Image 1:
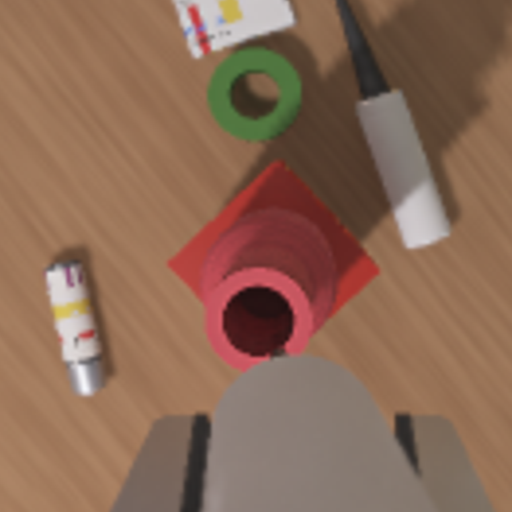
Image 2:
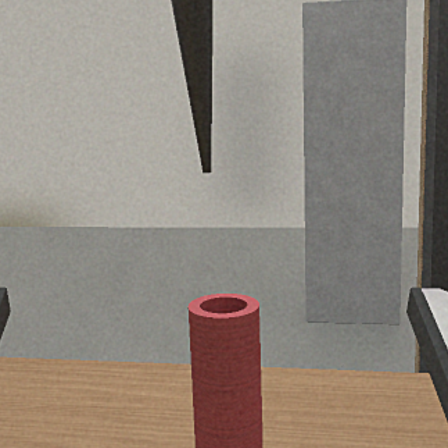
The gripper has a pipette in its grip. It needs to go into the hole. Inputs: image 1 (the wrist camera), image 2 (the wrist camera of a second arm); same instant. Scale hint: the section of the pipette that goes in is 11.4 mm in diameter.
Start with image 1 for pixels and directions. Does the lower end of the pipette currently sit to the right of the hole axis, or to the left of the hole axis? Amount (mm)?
4.6 mm right

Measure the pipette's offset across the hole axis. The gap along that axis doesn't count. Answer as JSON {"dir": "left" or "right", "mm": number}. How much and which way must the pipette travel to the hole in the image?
{"dir": "left", "mm": 4.6}

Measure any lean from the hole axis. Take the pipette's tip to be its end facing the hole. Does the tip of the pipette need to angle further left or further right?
Further right

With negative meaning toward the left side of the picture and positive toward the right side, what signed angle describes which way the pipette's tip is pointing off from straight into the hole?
-3°

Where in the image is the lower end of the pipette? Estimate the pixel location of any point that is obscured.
(278, 355)

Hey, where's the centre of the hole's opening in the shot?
(258, 321)

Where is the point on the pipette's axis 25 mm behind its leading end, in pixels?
(286, 389)

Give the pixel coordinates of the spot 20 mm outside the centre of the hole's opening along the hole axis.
(253, 338)

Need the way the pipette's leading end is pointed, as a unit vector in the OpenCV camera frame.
[-0.04, -0.15, 0.99]

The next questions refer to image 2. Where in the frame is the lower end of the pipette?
(207, 172)

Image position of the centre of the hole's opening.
(223, 305)

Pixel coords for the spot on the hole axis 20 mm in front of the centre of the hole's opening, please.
(221, 236)

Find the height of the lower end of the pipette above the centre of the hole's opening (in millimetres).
38.4

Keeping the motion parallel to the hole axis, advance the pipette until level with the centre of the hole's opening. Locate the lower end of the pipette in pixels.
(212, 309)

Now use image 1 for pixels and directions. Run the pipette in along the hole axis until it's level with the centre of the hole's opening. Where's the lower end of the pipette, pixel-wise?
(283, 318)
